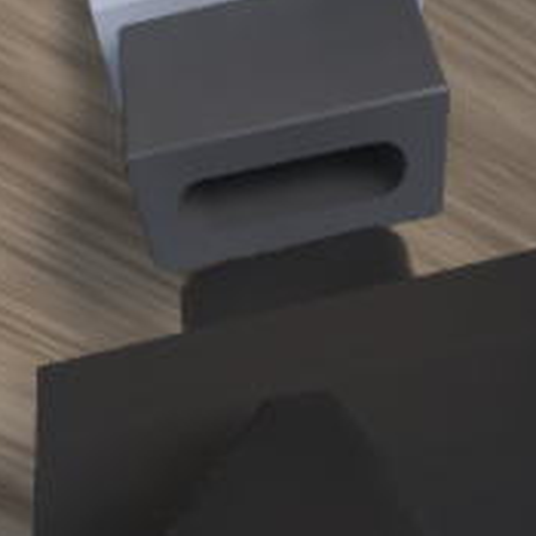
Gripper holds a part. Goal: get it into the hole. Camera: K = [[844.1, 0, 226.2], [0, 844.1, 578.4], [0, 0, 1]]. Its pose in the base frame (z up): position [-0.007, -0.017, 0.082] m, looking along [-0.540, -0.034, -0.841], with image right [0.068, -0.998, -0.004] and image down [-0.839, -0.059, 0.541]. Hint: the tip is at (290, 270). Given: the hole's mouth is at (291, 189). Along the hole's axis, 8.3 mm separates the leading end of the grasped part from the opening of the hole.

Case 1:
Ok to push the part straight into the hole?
Not yet. Twist the part 3° clockwise, as seen from its tail end. Shift the part 1.7 mm right and 3.8 mm to the near side. Then push it straight in.

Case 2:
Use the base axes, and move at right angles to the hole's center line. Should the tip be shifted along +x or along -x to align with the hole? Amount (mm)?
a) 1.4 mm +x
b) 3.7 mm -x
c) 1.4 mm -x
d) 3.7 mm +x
d

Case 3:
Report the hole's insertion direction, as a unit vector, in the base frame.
[0.46, 0.12, -0.88]

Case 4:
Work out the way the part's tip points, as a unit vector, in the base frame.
[0.46, 0.12, -0.88]
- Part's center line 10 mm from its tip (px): (301, 335)
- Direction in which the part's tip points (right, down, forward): [-0.09, -0.87, 0.48]
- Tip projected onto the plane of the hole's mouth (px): (281, 220)
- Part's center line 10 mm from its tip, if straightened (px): (301, 335)
